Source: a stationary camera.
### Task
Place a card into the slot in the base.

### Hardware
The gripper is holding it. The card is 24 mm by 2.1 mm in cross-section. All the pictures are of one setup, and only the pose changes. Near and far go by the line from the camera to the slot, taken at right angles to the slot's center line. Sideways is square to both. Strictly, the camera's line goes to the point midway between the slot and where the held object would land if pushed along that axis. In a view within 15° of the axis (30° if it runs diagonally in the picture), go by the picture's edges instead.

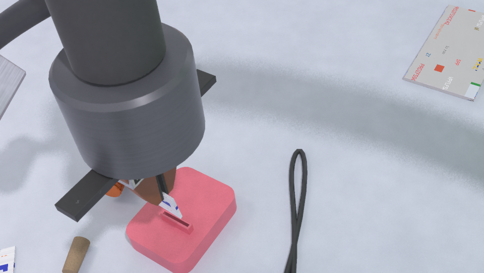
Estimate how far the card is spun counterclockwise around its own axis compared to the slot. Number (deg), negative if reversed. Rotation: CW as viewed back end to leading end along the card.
-1
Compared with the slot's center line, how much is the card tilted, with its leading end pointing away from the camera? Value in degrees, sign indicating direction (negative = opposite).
10
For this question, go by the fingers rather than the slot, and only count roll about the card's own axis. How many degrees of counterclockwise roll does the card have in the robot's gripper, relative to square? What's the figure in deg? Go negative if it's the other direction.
-1
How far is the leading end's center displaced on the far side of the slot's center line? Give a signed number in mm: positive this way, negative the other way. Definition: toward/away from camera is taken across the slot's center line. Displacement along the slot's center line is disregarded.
-8.2
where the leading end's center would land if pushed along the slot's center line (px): [175, 228]

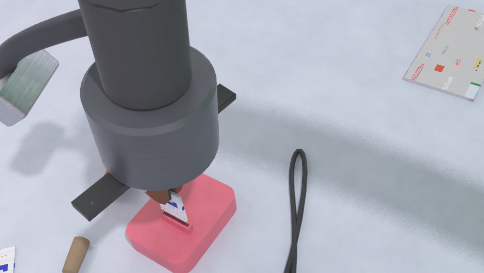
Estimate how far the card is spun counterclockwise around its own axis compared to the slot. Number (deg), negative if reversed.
0
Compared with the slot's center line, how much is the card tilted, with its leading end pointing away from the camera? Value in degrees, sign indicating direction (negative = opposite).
0
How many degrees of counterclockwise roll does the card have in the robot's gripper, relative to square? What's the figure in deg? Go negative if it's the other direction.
8
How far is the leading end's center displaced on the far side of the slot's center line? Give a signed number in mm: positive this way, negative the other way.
0.0
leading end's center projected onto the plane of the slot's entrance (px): [176, 218]

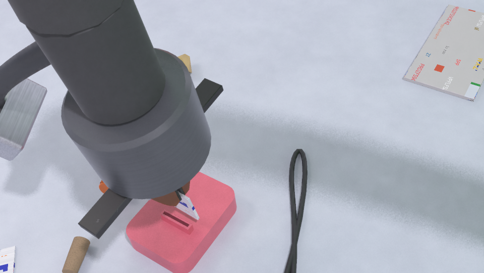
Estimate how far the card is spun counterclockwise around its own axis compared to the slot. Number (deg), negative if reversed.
-2
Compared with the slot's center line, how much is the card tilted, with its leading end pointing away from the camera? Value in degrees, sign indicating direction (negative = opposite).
4
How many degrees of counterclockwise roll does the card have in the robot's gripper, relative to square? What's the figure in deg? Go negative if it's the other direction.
0
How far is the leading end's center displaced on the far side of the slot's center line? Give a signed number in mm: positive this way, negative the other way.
1.7
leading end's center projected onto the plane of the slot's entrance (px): [187, 213]
